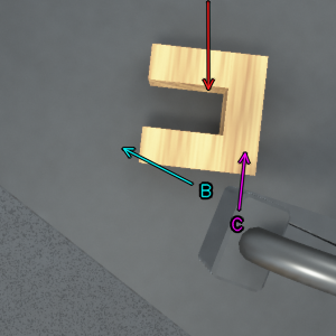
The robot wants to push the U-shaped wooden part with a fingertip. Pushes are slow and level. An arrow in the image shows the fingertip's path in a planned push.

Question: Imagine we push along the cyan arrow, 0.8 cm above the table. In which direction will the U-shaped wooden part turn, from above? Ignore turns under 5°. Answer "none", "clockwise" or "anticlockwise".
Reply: clockwise
